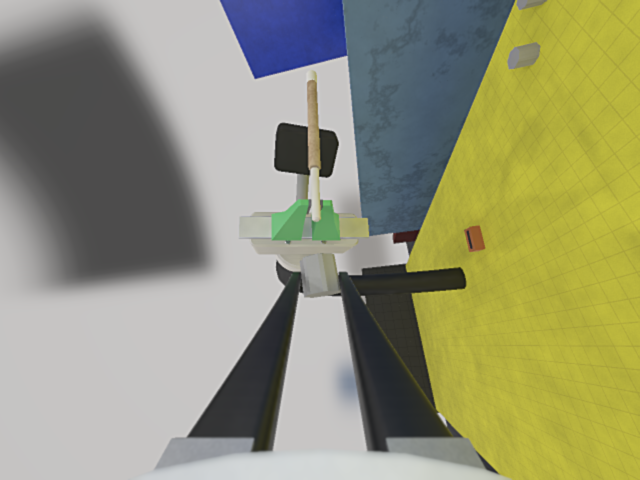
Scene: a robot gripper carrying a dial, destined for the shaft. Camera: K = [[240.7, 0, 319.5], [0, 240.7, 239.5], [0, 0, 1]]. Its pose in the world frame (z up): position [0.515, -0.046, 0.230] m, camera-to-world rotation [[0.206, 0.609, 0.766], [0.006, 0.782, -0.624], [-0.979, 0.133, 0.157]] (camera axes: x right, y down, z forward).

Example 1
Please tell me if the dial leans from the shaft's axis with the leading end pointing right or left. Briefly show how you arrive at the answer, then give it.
Leading end at (317, 258)
20 mm back along its center line: (322, 291)
If it were straight, that would be at (318, 291)
The difference has a component of 3.9 px right
At about 1.72 px/mm, that's 3.9 / 1.72 = 2.3 mm
Its back end leans asin(2.3 / 20) = 7° that way, so its leading end points left
So: Left
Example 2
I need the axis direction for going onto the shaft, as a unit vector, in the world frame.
[-0.32, -0.95, -0.04]
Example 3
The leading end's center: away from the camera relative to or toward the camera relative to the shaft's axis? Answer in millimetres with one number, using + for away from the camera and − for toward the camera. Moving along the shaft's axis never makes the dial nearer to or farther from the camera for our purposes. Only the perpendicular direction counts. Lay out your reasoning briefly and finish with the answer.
Leading end at (317, 258), shaft at (316, 220)
Gap along the axis ≈ 27.0 mm
Pushed straight on, it lands at (316, 218)
Its miss has a component of 2.2 px toward the camera
Scale that way ≈ 0.64 px/mm
Offset = 2.2 / 0.64 = 3.4 mm
So: -3.4
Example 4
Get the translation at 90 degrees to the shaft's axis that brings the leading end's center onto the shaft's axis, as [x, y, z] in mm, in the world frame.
[3.2, -1.1, 0.7]
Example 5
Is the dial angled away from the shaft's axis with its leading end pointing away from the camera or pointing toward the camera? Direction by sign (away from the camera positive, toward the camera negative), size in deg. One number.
0
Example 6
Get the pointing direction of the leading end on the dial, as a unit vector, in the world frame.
[-0.34, -0.94, 0.08]
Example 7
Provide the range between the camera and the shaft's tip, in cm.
16.0 cm
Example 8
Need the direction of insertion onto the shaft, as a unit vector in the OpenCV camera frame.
[-0.04, -0.94, 0.34]
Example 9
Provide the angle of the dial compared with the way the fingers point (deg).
54
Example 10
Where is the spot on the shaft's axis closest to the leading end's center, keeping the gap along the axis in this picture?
(317, 260)
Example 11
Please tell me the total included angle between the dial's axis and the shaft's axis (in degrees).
7
